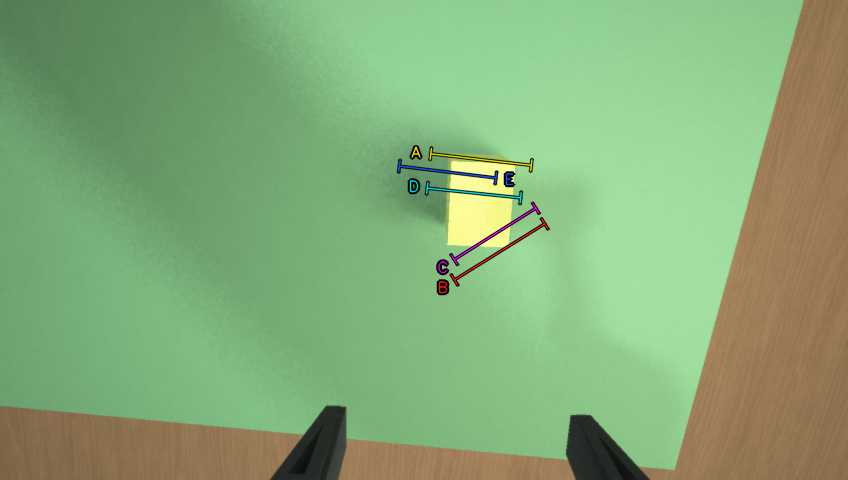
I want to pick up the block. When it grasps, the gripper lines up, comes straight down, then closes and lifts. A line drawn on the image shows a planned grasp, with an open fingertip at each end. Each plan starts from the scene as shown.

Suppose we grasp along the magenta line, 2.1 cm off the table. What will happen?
It slips out as the fingers close.

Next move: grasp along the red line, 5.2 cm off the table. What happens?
The fingers miss it, and close on air.

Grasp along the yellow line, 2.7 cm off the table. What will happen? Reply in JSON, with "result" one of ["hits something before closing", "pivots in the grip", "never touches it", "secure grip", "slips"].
{"result": "secure grip"}
